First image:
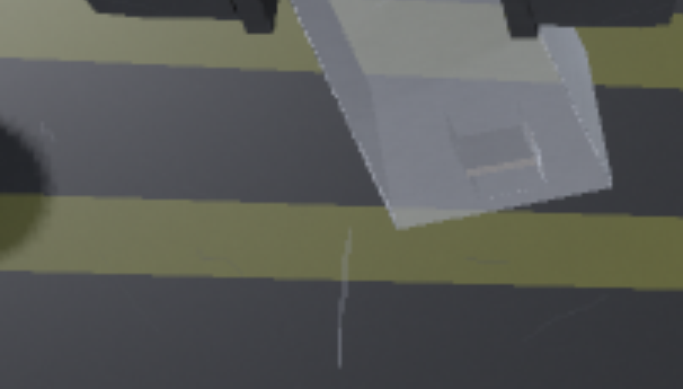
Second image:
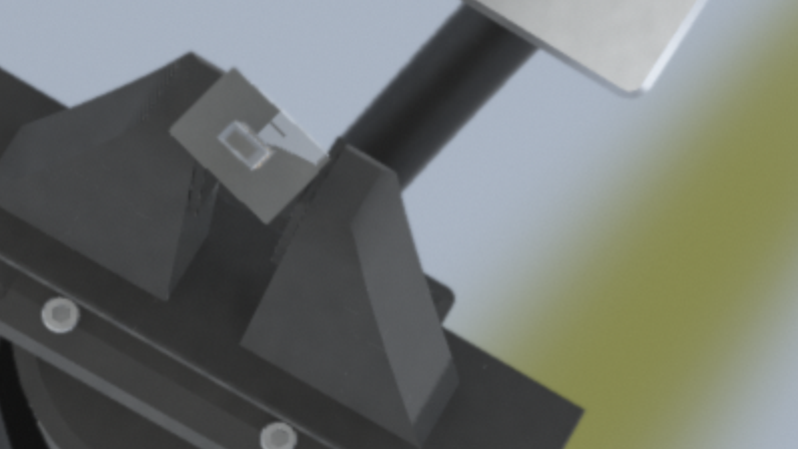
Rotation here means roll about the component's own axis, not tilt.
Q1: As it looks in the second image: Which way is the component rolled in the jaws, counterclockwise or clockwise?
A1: clockwise
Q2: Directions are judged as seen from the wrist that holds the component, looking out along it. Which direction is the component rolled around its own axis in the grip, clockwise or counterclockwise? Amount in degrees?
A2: counterclockwise, 13.0°
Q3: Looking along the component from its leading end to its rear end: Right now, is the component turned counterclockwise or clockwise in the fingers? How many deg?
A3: clockwise, 13.0°
